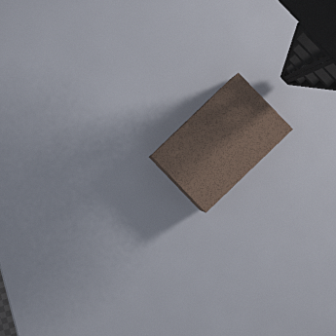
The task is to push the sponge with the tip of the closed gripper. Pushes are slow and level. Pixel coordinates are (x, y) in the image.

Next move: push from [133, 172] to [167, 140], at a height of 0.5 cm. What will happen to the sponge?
It slides, and turns clockwise by about 10° (seen from above).
